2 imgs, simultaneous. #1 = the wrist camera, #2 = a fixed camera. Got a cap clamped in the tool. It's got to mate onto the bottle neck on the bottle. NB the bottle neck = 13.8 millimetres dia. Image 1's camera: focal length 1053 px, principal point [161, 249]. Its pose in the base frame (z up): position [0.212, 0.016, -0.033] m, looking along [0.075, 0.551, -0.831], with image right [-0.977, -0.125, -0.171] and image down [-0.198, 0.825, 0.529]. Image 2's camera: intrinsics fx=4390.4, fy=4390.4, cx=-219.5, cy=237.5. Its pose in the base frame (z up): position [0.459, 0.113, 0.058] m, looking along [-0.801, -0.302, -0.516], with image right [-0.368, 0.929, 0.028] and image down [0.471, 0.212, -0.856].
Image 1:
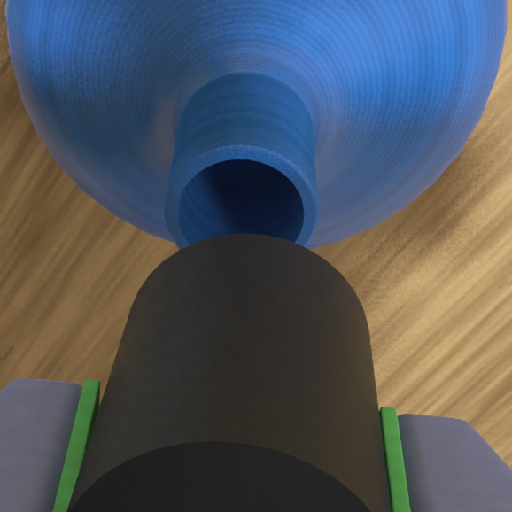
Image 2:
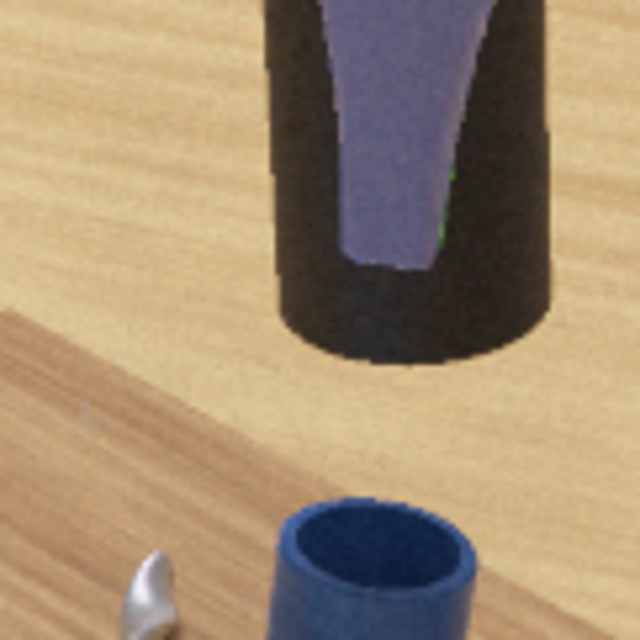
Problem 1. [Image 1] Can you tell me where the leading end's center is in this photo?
[246, 342]
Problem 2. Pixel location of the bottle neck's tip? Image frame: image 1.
[240, 215]
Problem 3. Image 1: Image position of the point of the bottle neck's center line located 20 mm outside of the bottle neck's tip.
[232, 354]
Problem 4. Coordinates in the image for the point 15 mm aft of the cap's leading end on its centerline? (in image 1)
[235, 461]
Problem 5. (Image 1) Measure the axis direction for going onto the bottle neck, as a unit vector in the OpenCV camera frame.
[0.09, -0.54, 0.84]
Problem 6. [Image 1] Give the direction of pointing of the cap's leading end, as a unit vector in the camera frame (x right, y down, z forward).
[0.12, -0.41, 0.90]
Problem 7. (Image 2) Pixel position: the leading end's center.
[414, 303]
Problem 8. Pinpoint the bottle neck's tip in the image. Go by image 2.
[378, 546]
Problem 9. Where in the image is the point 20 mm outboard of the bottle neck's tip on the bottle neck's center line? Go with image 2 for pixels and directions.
[413, 287]
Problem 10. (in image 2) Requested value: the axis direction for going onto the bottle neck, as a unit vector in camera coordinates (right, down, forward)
[-0.05, 0.89, 0.45]
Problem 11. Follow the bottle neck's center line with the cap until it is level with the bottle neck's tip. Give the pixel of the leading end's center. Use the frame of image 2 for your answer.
[382, 539]
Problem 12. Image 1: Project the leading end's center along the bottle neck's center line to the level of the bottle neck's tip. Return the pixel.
[251, 217]
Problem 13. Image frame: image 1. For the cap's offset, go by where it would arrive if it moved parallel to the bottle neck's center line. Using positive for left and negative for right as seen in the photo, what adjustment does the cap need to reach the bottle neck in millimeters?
+1.0 mm
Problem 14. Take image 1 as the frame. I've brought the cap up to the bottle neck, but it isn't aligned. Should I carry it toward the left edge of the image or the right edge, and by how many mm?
The left edge, 1.0 mm
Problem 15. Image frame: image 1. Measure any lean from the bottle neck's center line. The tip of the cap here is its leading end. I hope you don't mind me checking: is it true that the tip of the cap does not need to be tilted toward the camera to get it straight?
No
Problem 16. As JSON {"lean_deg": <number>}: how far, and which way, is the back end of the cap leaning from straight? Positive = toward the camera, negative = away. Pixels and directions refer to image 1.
{"lean_deg": 8.5}
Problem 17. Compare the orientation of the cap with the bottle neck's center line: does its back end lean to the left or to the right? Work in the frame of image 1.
left
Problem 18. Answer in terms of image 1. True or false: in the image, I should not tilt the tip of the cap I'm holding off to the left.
False
